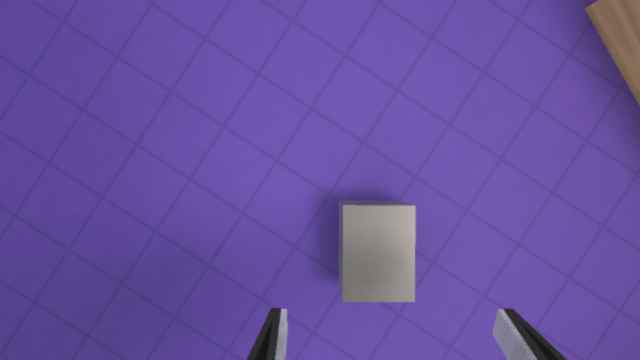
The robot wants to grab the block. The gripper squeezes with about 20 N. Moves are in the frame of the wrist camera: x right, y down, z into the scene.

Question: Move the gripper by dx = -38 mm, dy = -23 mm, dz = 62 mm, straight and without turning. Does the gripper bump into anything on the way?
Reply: Yes.
